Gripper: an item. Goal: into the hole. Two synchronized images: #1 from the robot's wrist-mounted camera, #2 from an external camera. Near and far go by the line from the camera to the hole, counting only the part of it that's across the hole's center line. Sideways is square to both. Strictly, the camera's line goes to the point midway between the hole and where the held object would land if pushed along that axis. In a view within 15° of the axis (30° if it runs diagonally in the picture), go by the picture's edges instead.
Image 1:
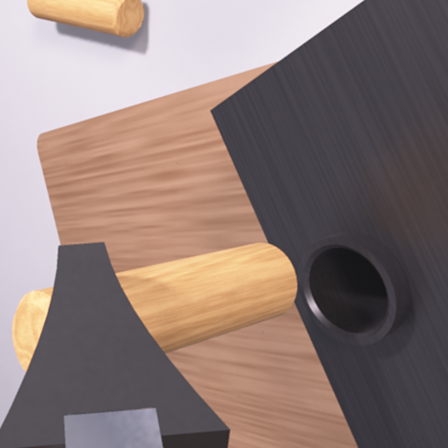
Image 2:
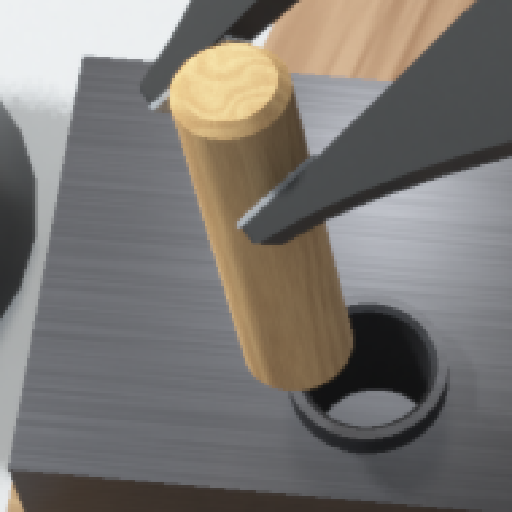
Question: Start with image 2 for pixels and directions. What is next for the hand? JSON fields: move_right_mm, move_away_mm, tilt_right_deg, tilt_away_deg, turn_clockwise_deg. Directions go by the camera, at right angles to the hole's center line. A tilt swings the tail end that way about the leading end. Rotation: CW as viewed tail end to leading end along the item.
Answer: {"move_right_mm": 11.7, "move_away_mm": 3.7, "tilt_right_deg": 4, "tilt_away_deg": -9, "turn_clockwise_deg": 0}
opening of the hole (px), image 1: (343, 292)
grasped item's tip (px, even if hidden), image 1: (269, 278)
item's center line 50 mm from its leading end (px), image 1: (126, 317)
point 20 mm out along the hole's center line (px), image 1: (294, 316)
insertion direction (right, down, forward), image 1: [0.81, -0.25, 0.53]
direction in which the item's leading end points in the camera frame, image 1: [0.77, -0.12, 0.62]
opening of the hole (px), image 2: (367, 365)
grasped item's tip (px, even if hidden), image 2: (299, 351)
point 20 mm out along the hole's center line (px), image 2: (361, 315)
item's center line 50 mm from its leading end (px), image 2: (253, 178)
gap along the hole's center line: 16.5 mm
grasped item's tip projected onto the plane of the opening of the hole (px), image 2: (305, 391)
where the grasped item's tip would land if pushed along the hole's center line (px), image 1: (309, 261)
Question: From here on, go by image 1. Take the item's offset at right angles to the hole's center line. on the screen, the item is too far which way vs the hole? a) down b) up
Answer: b
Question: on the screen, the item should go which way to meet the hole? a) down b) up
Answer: a
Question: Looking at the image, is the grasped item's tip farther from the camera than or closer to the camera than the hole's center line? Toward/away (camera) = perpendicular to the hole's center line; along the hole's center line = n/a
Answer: farther
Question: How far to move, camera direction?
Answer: 5.2 mm toward the camera.
